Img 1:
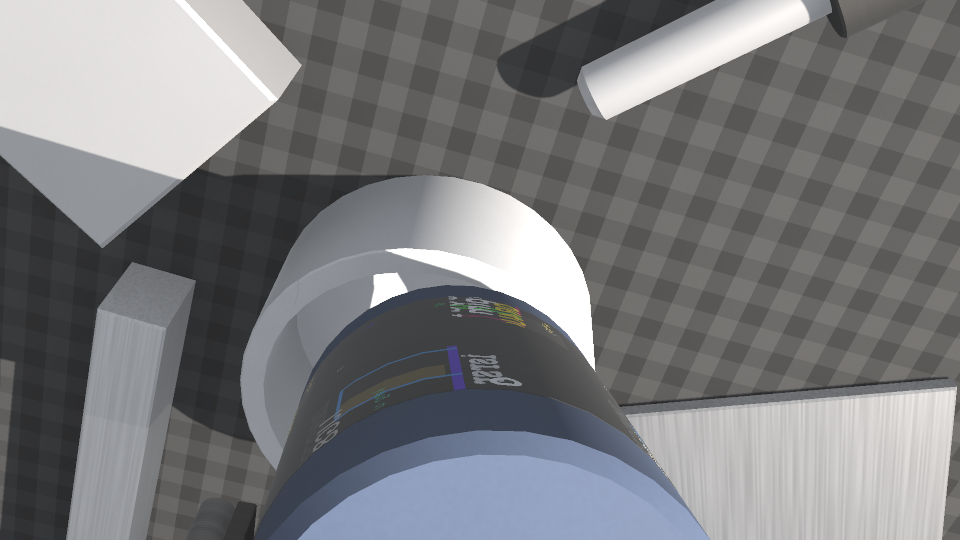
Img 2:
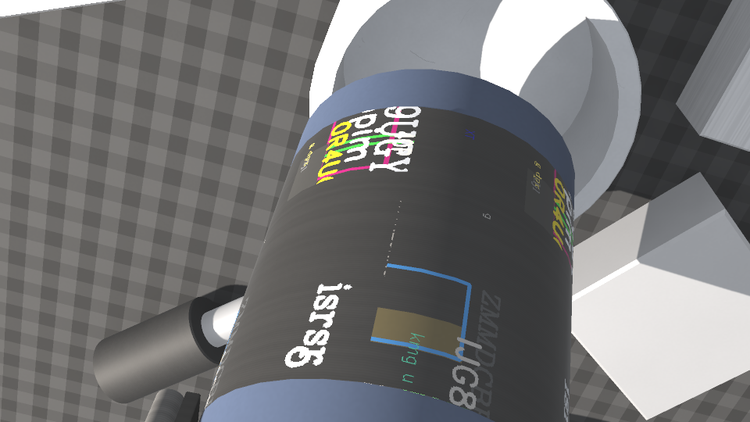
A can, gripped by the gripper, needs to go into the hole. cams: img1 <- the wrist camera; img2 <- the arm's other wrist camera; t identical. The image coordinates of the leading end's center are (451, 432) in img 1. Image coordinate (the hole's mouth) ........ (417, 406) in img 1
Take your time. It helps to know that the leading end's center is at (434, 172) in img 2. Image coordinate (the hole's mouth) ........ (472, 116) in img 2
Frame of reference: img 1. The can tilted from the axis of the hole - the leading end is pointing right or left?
Left
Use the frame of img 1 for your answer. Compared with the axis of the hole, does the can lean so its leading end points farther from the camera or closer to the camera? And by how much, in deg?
Farther, 20°
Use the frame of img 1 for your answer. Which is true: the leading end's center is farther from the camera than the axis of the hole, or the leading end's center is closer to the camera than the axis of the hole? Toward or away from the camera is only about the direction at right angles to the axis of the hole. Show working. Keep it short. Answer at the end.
Img 1: leading end at (451, 432), hole at (417, 406)
Img 2: leading end at (434, 172), hole at (472, 116)
Let g be the gap along the axis, d the offset away from img 1's camera, and s the offset to the right in img 1
s ≈ 7.8 mm
In img 1 it looks 3.8 mm out along the axis: 0.62 g + 0.79 d - 0.02 s = 3.8
In img 2 it looks 10.8 mm out along the axis: 0.39 g - 0.87 d - 0.3 s = 10.8
Solving: g = 16.3 mm, d = -7.8 mm
Final answer: Closer
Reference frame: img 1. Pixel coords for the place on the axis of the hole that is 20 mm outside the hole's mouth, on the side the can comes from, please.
(406, 468)
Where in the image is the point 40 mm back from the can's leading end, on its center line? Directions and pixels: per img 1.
(463, 518)
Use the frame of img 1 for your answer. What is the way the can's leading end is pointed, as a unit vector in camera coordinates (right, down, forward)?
[-0.08, -0.18, 0.98]
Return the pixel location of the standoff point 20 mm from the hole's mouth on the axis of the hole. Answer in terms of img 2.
(477, 153)
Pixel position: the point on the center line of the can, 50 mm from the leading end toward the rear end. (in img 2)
(397, 370)
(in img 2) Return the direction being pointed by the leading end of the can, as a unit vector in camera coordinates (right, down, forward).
[0.18, -0.75, 0.64]
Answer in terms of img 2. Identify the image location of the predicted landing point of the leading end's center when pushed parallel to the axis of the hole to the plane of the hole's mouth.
(433, 141)
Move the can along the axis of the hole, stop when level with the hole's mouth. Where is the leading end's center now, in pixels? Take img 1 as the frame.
(458, 383)
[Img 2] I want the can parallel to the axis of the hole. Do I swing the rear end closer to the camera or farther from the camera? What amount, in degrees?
Closer, 19°
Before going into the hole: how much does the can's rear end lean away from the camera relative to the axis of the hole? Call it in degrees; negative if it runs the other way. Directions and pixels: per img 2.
19
